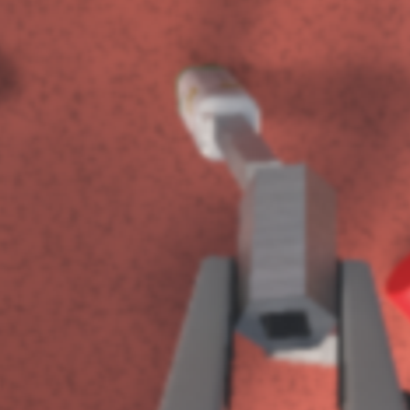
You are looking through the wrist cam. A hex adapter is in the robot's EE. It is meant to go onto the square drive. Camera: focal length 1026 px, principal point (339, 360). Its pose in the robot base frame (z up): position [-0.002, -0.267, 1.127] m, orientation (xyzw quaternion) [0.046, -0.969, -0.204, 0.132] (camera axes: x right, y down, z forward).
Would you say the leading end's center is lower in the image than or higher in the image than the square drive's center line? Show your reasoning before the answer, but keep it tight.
Leading end at (288, 194), square drive at (264, 180)
Gap along the axis ≈ 19.5 mm
Pushed straight on, it lands at (266, 164)
Its miss has a component of 15.6 px up in the image
Scale that way ≈ 5.67 px/mm
Offset = 15.6 / 5.67 = 2.8 mm
Final answer: higher

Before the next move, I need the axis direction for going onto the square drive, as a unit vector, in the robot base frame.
[0.00, 0.00, -1.00]

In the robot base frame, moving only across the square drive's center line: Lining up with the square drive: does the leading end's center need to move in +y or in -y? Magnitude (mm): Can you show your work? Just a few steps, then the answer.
Move right ≈ -0.4 mm, along [-0.99, -0.15, 0.00]
Move down in the image ≈ 2.8 mm, along [-0.15, 0.99, 0.00]
y: -0.4 × -0.15 + 2.8 × 0.99 = 2.8 mm
Final answer: +y, 2.8 mm

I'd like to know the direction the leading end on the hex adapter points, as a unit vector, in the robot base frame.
[-0.11, -0.54, -0.84]

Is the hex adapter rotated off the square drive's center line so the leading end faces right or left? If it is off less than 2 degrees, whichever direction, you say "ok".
right

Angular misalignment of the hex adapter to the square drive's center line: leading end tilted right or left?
right

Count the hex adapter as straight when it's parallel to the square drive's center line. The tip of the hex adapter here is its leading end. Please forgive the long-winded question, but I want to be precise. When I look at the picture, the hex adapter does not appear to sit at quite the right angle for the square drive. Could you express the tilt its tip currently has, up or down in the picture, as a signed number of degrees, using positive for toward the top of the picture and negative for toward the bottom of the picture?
+31°

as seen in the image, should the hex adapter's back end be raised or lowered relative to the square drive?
it should be raised.

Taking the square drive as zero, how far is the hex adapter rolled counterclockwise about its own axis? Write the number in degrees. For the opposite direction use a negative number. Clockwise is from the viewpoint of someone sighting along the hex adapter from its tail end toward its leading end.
+13

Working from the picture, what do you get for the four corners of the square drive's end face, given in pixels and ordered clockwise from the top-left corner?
(245, 163), (282, 161), (282, 197), (246, 199)

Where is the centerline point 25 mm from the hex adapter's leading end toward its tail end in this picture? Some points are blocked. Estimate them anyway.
(286, 323)

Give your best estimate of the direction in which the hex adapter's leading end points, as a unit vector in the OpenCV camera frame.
[-0.02, -0.83, 0.56]

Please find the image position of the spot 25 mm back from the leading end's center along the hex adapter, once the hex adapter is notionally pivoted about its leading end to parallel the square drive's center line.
(323, 243)
